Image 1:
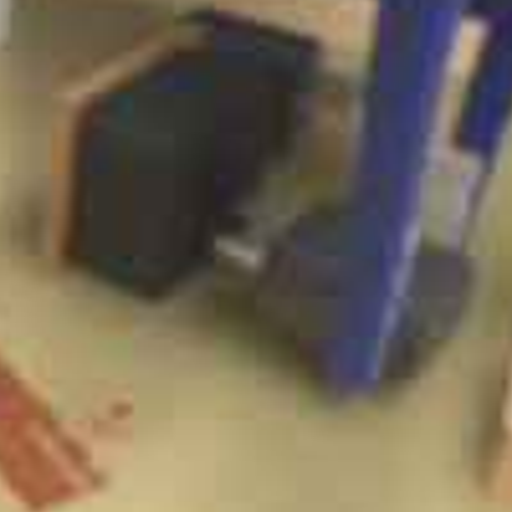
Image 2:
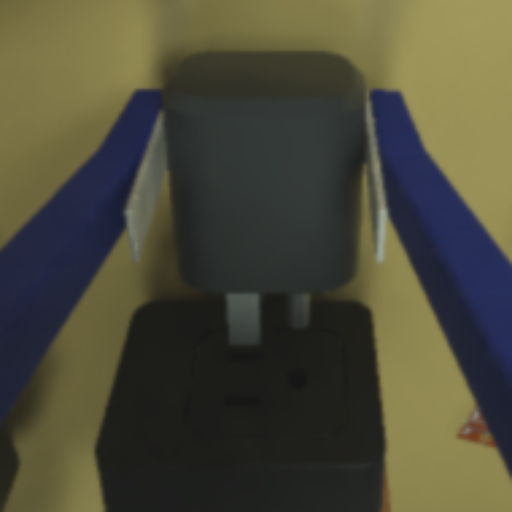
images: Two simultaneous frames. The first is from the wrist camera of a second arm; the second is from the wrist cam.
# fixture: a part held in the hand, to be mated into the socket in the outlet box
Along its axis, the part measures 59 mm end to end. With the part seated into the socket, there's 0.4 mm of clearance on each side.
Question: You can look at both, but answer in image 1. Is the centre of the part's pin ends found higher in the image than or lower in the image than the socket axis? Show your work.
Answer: Tip at (228, 232), socket at (209, 191)
Gap along the axis ≈ 7.3 mm
Pushed straight in, it lands at (204, 221)
Its miss has a component of 29.6 px toward the bottom of the picture
Scale that way ≈ 3.94 px/mm
Offset = 29.6 / 3.94 = 7.5 mm
=> Lower

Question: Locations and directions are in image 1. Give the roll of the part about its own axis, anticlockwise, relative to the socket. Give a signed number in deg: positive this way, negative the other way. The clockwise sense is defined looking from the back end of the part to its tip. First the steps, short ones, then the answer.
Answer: Across its tip, its midline runs from (224, 255) to (233, 208)
Matched to the socket, that would run from (224, 255) to (233, 208)
So it's rolled about 0°
=> 0

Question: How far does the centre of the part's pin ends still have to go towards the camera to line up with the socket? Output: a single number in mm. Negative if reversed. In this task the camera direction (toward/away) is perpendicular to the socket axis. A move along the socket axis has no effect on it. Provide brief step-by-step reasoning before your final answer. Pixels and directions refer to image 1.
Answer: Image 1: tip at (228, 232), socket at (209, 191)
Image 2: tip at (270, 322), socket at (268, 378)
Let g be the gap along the axis, d the offset away from image 1's camera, and s the offset downward in image 1
s ≈ 7.5 mm
In image 1 it looks 8.5 mm out along the axis: 0.93 g + 0.37 d = 8.5
In image 2 it looks 0.8 mm across the axis (right is positive): -0.8 d + 0.6 s = 0.8
Solving: g = 7.3 mm, d = 4.6 mm
=> 4.6
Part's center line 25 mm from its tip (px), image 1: (317, 269)
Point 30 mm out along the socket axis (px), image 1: (315, 235)
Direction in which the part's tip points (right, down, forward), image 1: [-0.81, -0.38, 0.45]
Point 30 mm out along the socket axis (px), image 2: (265, 263)
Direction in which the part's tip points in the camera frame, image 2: [-0.01, 0.88, 0.48]
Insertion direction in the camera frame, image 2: [-0.01, 0.88, 0.48]
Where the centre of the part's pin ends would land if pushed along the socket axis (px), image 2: (271, 348)
